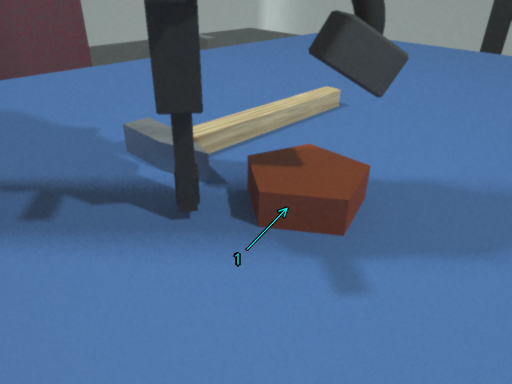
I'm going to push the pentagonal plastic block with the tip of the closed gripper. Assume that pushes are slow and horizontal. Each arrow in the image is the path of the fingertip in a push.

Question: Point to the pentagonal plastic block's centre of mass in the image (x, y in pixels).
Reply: [305, 185]
